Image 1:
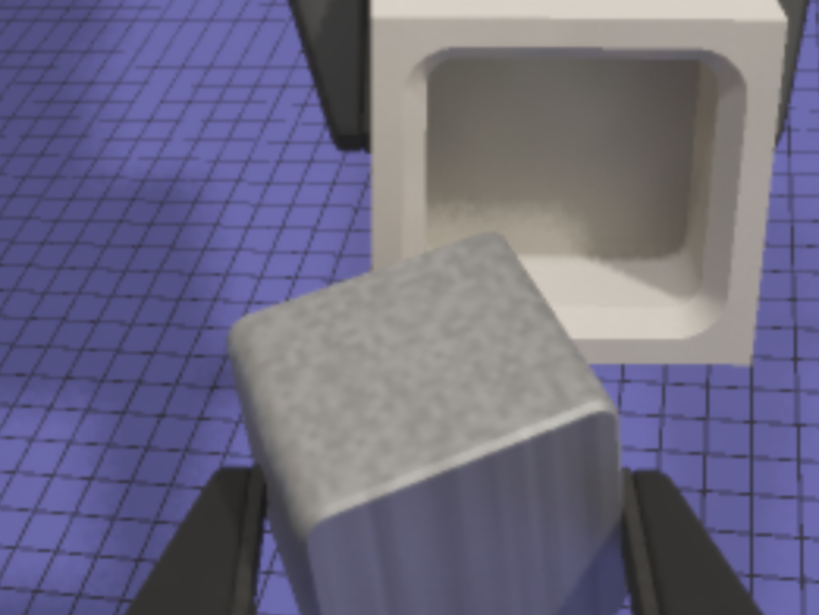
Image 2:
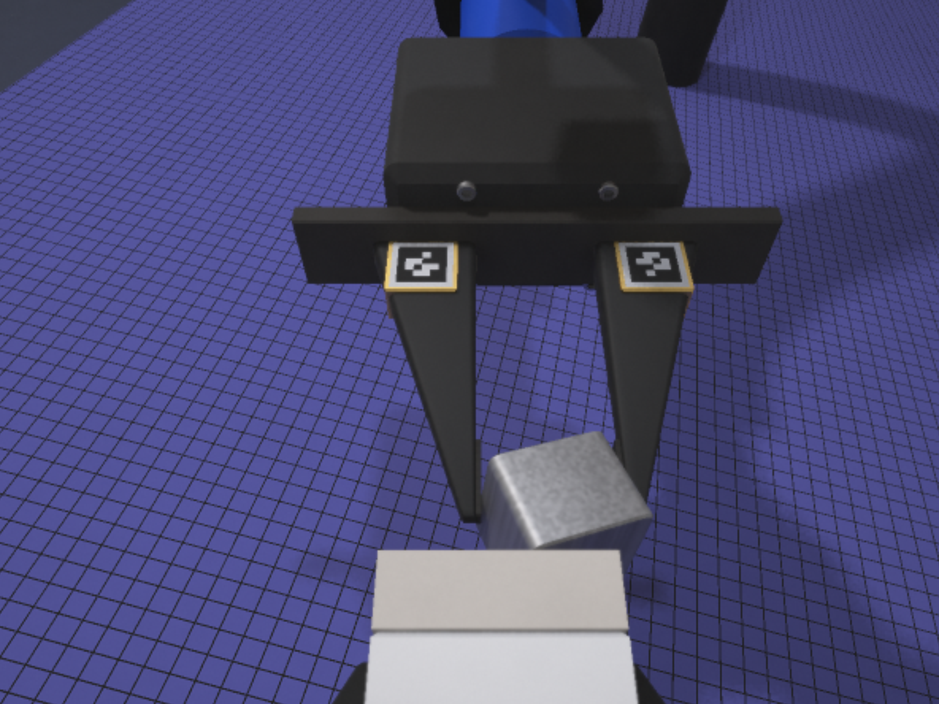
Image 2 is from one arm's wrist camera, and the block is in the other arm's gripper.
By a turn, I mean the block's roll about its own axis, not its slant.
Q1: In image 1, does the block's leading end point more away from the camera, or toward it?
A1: away
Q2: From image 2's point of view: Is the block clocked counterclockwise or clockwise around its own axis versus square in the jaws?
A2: clockwise
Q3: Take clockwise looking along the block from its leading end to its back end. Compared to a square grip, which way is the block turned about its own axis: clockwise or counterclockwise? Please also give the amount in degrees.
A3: clockwise, 6.9°
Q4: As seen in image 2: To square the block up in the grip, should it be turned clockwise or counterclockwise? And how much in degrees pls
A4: counterclockwise, 6.9°
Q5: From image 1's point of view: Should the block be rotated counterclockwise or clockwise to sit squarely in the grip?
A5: clockwise
